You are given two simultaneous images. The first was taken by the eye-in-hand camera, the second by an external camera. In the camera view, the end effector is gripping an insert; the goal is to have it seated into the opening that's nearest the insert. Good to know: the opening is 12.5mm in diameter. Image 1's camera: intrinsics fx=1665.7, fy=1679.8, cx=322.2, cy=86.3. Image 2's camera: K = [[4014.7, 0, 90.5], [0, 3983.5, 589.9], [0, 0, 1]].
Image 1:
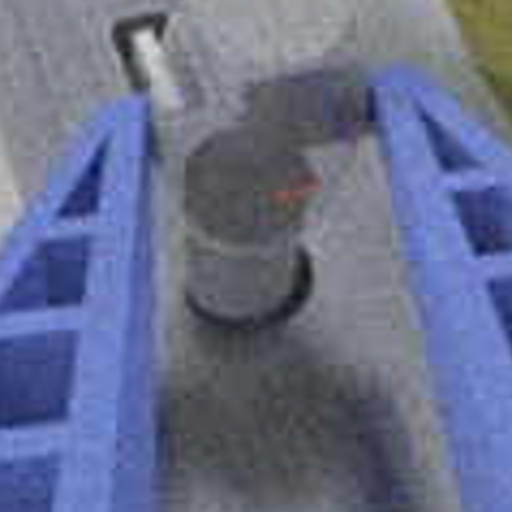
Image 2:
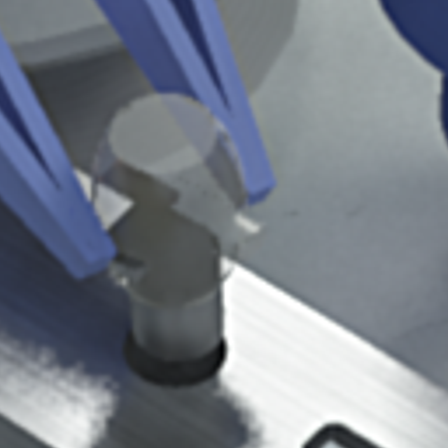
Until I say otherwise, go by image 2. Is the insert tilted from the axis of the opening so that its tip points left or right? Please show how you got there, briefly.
Tip at [179, 327]
30 mm back along its center line: [165, 155]
If it were straight, that would be at [184, 143]
The difference has a component of 18.8 px left
At about 8.96 px/mm, that's 18.8 / 8.96 = 2.1 mm
Its upper end leans asin(2.1 / 30) = 4° that way, so its tip points right
So: Right
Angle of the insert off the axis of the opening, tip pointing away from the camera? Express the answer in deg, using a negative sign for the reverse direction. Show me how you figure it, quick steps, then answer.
If it were straight, the insert would be seen about 44° from end-on
It's seen about 40° from end-on
Its upper end leans 44 - 40 = 4° closer to the camera, so its tip points farther from the camera
So: 4
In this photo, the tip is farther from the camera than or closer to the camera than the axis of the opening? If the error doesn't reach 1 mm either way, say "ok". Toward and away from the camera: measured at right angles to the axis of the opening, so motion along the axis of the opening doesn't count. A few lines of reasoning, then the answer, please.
Image 2: tip at [179, 327], opening at [175, 349]
Image 1: tip at [235, 270], opening at [247, 275]
Let g be the gap along the axis, d the offset away from image 2's camera, and s the offset to the right in image 2
s ≈ 0.4 mm
In image 2 it looks 2.6 mm out along the axis: 0.69 g + 0.73 d = 2.6
In image 1 it looks 0.5 mm out along the axis: 0.59 g - 0.69 d + 0.43 s = 0.5
Solving: g = 2.2 mm, d = 1.4 mm
So: Farther
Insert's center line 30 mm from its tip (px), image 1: [266, 39]
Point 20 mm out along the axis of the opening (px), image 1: [246, 134]
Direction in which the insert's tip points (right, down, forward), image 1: [-0.12, 0.68, 0.72]
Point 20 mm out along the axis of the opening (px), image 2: [178, 229]
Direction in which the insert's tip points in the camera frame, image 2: [0.07, 0.59, 0.80]
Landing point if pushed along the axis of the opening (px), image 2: [179, 340]
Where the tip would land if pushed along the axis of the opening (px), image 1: [235, 284]
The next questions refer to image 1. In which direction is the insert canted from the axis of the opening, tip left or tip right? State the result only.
Left
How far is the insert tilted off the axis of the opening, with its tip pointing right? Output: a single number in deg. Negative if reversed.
-5
